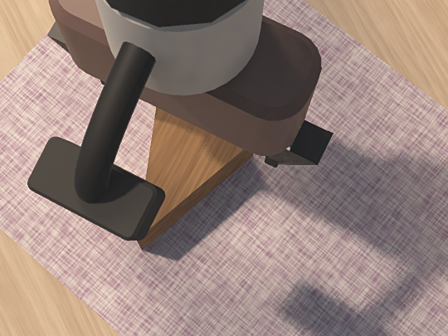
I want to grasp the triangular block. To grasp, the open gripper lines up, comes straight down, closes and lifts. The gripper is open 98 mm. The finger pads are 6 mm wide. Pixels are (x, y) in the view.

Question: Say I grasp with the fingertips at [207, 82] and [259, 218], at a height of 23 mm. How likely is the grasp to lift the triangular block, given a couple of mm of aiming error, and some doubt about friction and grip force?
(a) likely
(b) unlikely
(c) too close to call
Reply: c
